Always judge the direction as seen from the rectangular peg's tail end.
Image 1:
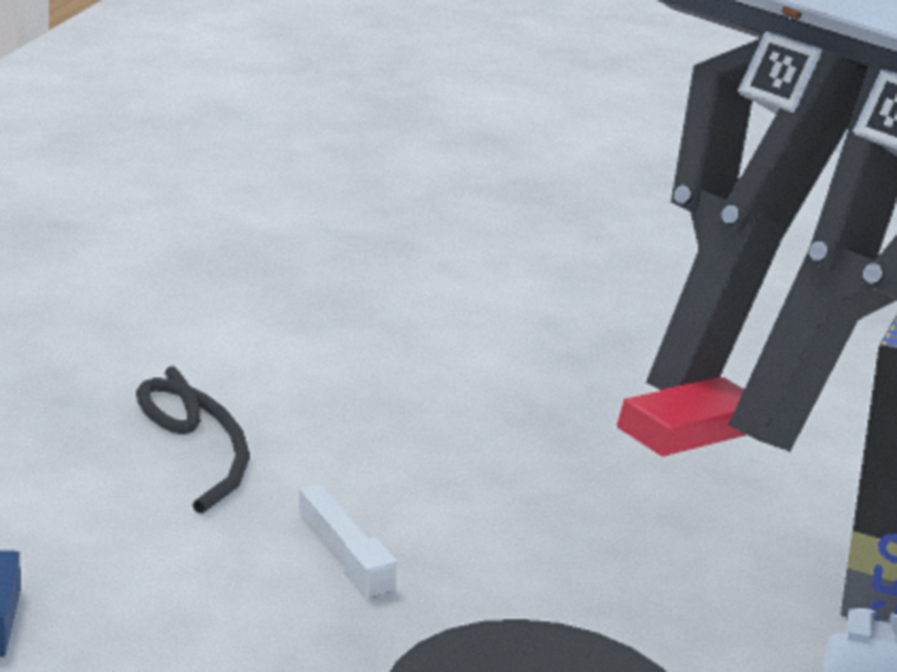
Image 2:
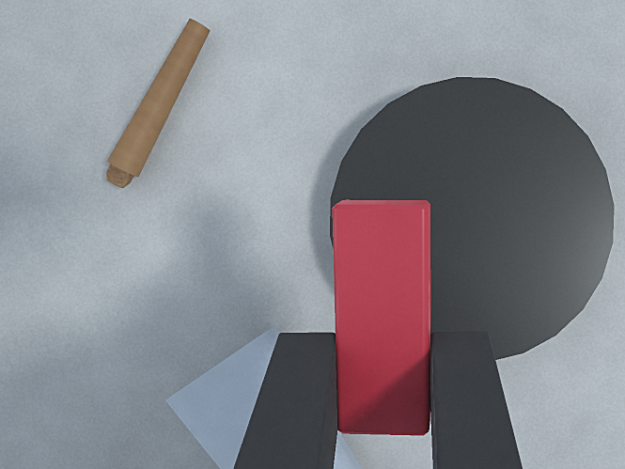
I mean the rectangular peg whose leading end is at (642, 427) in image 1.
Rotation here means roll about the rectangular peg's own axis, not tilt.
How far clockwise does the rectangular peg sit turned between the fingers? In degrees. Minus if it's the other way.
-4
